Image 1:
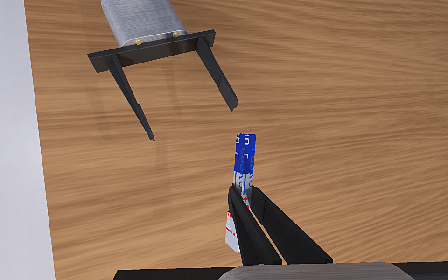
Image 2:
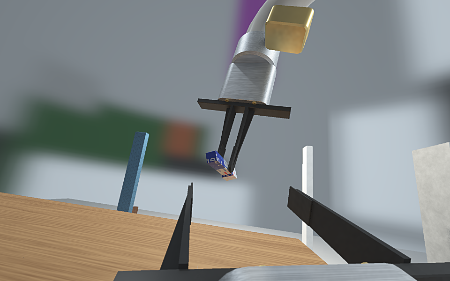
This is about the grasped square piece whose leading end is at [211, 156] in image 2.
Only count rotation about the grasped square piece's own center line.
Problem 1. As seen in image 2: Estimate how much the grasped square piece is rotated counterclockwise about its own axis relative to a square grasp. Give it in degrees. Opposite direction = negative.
26
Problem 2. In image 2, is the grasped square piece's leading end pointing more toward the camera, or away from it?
Toward
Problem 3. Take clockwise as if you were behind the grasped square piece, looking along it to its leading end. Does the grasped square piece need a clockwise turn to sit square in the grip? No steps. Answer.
No
